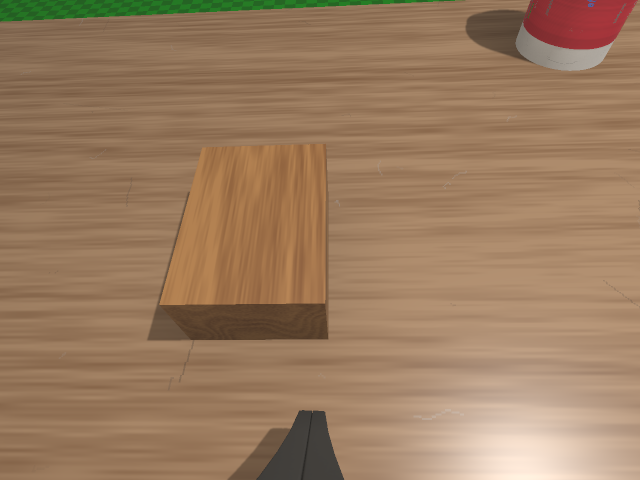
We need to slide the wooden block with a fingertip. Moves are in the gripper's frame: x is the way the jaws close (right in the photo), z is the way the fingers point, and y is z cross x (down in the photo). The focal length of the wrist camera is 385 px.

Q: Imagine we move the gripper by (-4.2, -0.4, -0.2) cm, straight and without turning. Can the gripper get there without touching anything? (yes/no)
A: yes
